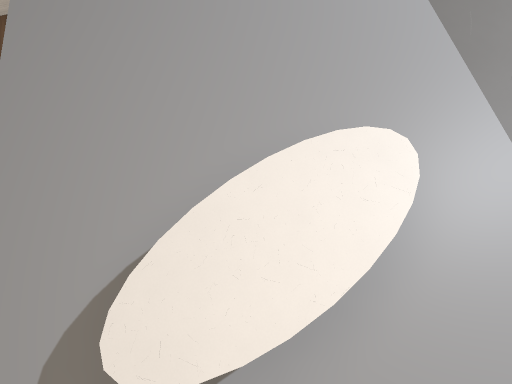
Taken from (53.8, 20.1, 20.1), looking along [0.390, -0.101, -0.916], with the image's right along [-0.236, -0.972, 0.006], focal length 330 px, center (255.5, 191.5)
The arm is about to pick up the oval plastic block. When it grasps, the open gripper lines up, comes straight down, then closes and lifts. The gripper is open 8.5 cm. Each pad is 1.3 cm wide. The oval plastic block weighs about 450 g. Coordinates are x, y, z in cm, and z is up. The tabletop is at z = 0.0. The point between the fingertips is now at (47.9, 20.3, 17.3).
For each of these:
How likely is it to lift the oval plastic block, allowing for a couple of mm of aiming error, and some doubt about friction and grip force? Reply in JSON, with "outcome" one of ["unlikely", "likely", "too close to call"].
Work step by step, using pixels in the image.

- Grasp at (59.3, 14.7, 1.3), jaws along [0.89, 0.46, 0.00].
Open fingertips: (272, 168) and (372, 269)
Their height above the table: 1.3 cm
Way in: clear.
The fingers overlap it by 2.9 cm from their tips.
Width at the pads: 7.6 cm
Once gripped, the pads press on it about 10° from head-on.
Weight: about 450 g
Center of mass: (275, 247), 3.5 cm horizontally from the middle of where it's gripped
The pads can hold that.
Answer: {"outcome": "likely"}
